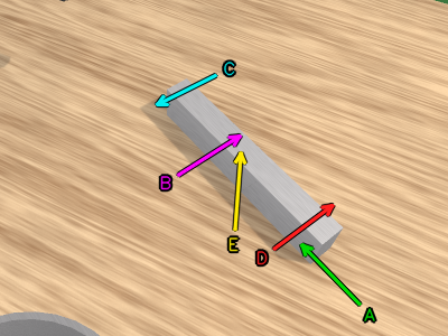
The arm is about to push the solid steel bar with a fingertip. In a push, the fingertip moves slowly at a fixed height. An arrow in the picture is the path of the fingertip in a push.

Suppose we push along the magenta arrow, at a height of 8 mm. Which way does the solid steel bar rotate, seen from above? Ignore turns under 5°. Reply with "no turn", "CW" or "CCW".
CW
